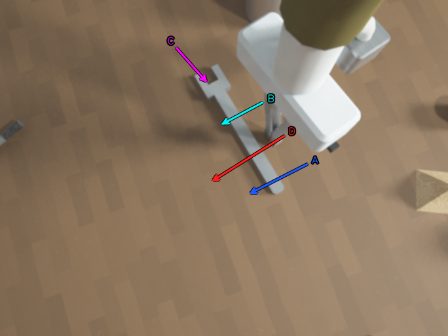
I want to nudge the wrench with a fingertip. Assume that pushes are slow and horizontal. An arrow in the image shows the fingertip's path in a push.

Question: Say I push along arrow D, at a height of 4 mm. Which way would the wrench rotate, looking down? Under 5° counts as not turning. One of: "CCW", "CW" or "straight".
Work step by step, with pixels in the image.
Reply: The push goes from (284, 136) to (213, 180).
In the image, it goes mostly left.
The center of mass is at (238, 124).
The push's line passes below the center of mass.
Pushing left, below the center of mass, turns it clockwise.
Answer: CW
